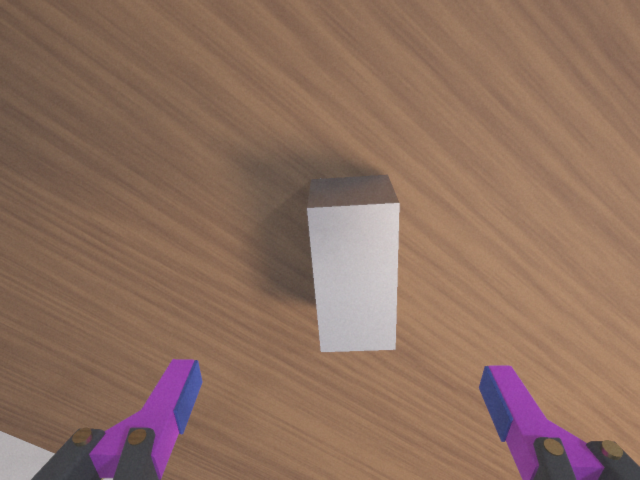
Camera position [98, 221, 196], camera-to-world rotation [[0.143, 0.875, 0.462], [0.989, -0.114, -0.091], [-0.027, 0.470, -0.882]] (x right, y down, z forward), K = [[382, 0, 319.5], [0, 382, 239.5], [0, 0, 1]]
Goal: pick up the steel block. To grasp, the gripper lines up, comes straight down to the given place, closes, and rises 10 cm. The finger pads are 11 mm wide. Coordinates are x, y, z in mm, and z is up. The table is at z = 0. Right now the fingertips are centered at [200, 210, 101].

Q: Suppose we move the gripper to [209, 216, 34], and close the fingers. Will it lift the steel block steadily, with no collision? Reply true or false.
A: true

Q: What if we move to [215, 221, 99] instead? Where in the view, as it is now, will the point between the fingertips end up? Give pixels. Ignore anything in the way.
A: [374, 394]

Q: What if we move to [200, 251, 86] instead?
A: [448, 332]

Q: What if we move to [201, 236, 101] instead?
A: [415, 368]

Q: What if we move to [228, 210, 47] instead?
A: [344, 329]

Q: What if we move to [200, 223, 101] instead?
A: [375, 370]

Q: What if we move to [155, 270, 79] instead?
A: [502, 207]

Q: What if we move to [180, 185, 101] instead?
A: [254, 334]

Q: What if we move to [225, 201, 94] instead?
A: [324, 404]
